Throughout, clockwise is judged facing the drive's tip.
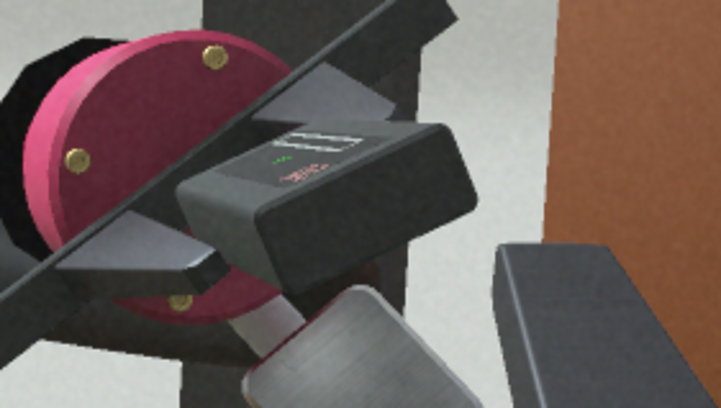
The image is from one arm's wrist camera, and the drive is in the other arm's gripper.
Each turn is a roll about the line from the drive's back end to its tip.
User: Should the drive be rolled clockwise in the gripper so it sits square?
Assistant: No
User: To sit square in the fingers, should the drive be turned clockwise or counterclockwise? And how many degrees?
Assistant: Counterclockwise, 12°
